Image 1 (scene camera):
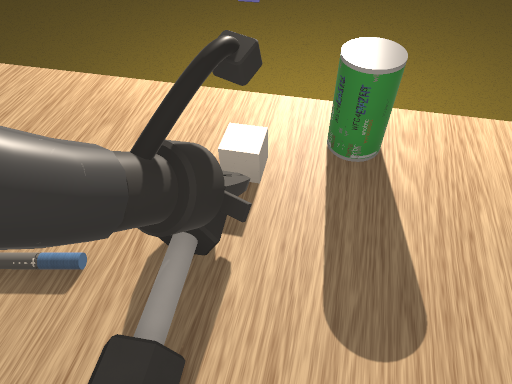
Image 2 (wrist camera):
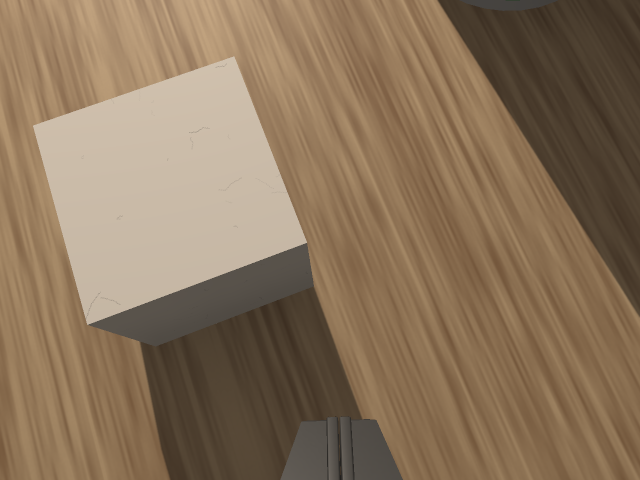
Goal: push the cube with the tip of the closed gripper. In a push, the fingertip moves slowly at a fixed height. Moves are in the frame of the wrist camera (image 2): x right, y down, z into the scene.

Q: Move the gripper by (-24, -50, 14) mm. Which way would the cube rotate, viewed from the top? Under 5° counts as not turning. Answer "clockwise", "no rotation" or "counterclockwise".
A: counterclockwise

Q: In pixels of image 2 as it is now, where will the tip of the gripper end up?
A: (223, 182)

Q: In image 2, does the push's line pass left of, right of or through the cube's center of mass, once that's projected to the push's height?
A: Right of it

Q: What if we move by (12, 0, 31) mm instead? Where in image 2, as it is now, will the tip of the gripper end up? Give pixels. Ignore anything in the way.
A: (383, 395)

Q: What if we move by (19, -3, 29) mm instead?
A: (416, 384)
